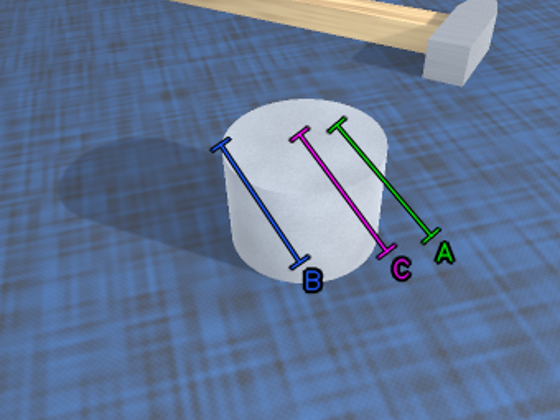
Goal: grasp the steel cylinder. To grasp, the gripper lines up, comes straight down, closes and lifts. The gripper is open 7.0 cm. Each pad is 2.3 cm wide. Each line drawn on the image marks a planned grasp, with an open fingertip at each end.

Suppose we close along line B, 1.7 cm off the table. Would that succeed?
Yes
